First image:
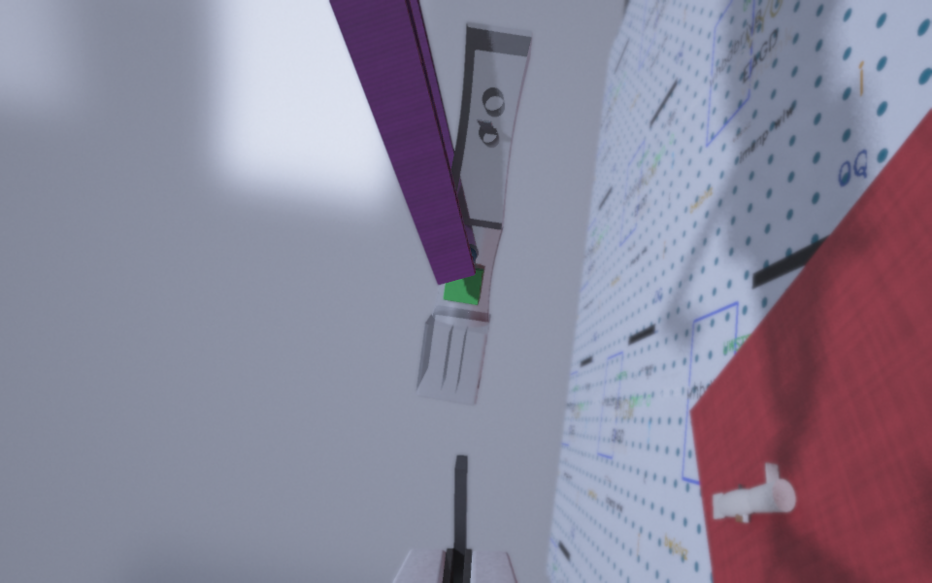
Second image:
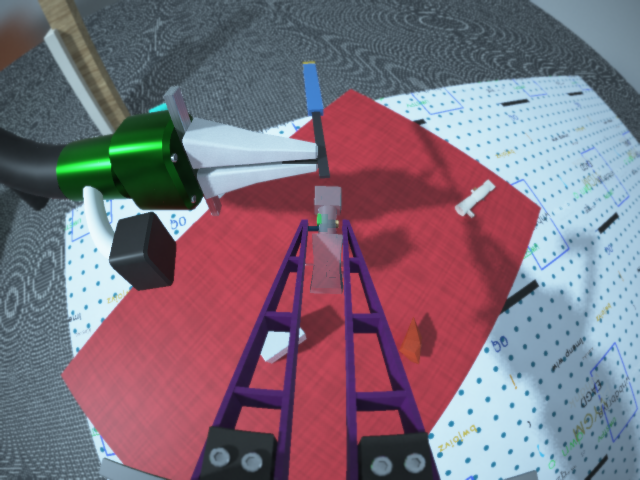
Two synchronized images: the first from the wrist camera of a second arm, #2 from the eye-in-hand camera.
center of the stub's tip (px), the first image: (461, 461)
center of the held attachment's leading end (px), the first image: (450, 386)
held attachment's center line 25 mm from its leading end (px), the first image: (473, 228)
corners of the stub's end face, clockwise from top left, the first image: (456, 454), (467, 455), (466, 469), (454, 468)
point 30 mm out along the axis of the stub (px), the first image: (463, 272)
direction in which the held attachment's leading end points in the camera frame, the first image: [-0.15, 0.97, 0.21]
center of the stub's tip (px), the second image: (324, 177)
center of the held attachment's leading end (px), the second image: (327, 191)
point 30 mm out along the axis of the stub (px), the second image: (330, 222)
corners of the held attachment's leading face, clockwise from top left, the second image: (315, 185), (341, 186), (339, 196), (314, 195)
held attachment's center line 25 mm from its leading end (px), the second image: (327, 236)
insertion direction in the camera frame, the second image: [-0.08, -0.83, 0.55]
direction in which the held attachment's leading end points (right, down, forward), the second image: [0.02, -0.90, 0.43]
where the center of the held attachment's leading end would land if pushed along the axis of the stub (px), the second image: (325, 174)
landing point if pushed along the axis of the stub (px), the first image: (449, 460)
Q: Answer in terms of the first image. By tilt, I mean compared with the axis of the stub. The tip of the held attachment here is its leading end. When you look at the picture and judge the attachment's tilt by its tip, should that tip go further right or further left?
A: The tip should go further right.
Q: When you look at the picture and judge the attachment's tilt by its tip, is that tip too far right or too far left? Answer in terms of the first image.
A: The tip is too far left.
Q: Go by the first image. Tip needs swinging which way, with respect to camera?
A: Toward the camera.
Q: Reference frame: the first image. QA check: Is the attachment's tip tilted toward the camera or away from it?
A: The tip is tilted 7° away from the camera.
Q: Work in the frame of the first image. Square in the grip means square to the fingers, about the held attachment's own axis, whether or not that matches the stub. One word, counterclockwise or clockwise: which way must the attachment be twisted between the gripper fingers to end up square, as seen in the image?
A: counterclockwise
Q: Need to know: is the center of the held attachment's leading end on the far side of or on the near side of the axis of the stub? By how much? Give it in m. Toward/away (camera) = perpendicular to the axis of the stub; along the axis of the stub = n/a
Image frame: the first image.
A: far side, 0.0006 m
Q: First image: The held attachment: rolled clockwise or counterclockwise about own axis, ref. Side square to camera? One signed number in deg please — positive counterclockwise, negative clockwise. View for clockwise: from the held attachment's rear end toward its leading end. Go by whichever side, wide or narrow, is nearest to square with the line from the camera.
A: -4
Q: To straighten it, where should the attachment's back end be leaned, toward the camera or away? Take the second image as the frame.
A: It should be leaned toward the camera.
